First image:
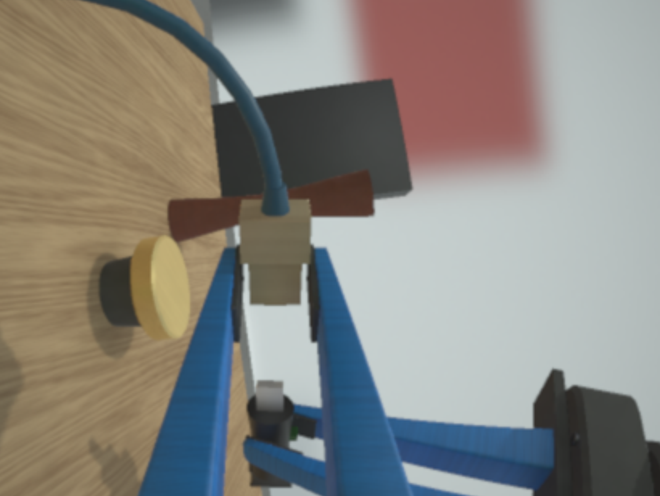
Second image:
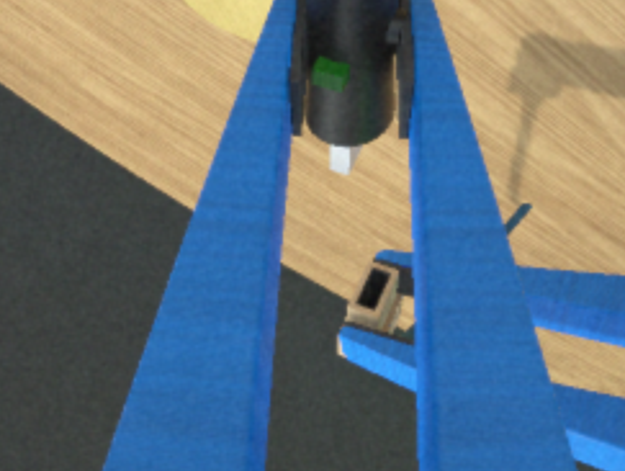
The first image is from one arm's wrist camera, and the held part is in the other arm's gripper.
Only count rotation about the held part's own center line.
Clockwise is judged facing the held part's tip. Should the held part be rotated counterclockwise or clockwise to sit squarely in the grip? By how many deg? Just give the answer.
Clockwise, 19°
